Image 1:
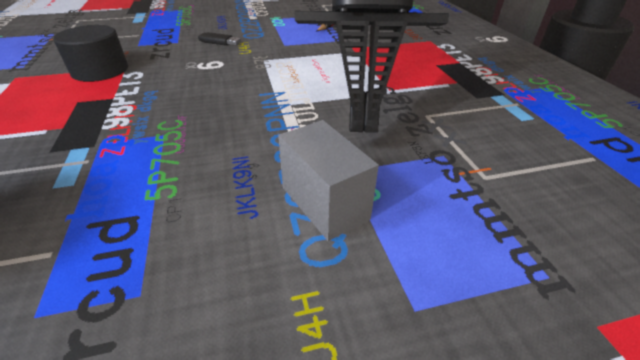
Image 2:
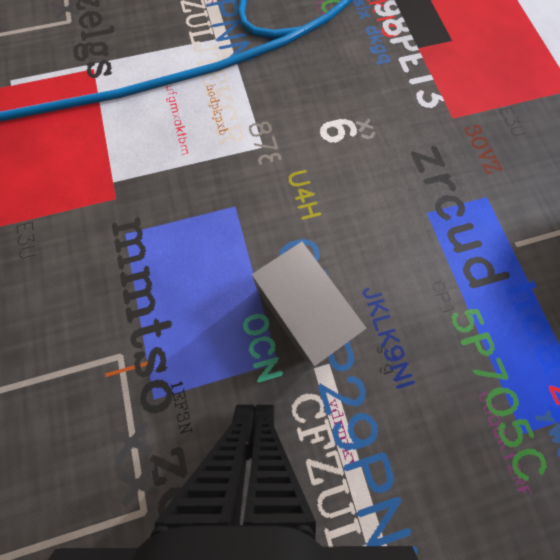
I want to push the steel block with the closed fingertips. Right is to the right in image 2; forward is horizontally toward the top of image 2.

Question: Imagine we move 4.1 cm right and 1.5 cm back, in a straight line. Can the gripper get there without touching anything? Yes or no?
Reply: Yes
